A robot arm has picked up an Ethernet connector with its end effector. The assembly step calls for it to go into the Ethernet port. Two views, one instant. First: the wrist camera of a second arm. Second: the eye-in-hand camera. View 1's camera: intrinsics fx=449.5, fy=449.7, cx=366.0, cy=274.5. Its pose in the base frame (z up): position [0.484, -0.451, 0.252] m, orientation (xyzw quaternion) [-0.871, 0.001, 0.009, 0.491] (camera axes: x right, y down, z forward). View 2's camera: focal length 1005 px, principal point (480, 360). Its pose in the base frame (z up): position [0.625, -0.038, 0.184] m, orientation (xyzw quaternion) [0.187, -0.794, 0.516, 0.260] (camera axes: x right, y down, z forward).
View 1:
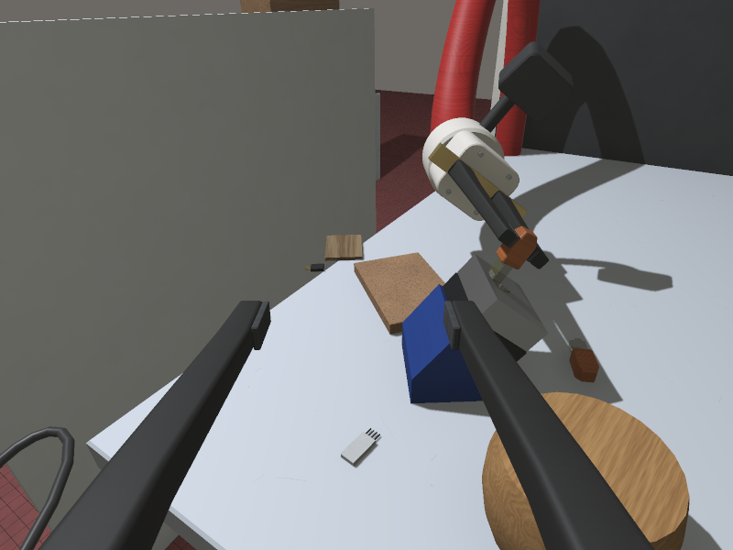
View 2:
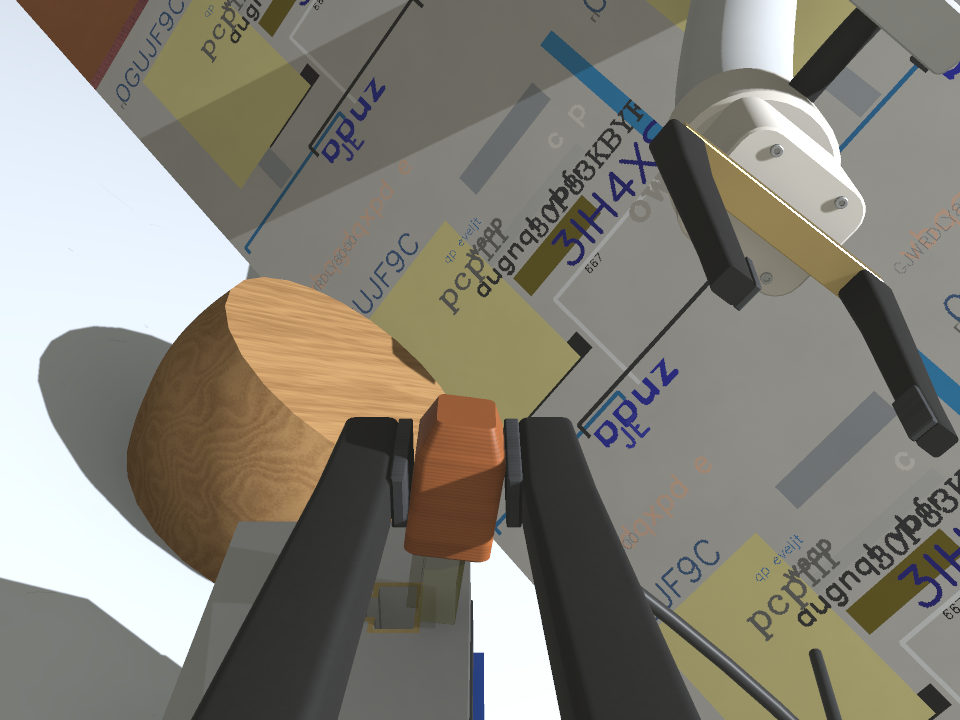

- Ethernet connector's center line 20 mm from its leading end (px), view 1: (511, 255)

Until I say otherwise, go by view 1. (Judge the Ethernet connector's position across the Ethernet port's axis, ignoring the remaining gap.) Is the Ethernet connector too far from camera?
No

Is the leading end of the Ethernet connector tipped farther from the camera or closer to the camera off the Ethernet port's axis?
farther

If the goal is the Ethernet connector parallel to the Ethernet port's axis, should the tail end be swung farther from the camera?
yes

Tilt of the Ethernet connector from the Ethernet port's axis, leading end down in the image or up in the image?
down

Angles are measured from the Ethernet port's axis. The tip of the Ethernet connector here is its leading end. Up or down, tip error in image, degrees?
Down 7°
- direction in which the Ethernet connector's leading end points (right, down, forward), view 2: [-0.14, 0.89, 0.43]
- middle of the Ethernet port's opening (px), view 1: (499, 285)

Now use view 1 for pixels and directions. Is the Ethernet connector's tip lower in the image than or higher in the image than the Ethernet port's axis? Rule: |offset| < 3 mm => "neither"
higher

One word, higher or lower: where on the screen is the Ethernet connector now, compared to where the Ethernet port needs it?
higher
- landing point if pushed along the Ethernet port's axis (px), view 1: (491, 279)
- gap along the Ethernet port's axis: 1.8 mm
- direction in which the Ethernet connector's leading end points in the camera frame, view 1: [-0.47, 0.77, 0.43]
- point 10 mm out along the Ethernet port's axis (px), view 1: (510, 275)
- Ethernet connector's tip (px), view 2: (437, 602)
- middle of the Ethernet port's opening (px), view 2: (396, 607)
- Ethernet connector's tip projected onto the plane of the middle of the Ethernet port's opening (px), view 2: (437, 610)
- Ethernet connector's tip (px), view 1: (493, 278)

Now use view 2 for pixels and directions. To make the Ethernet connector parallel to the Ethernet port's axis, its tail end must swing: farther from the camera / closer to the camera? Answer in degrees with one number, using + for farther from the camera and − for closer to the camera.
1

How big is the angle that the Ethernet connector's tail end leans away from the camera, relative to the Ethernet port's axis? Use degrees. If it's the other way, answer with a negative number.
-1
